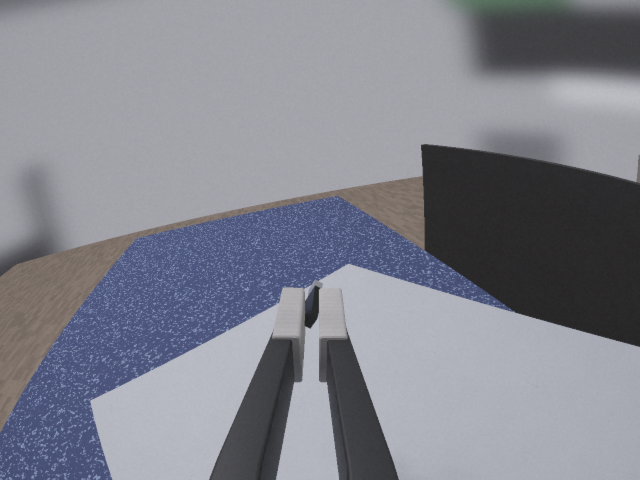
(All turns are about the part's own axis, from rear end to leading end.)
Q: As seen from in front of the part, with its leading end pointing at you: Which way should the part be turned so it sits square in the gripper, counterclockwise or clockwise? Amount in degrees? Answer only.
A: Clockwise, 29°

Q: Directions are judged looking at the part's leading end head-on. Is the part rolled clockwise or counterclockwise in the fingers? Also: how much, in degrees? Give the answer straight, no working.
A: Counterclockwise, 29°

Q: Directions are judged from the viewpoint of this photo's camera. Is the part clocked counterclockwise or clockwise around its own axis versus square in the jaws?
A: Clockwise
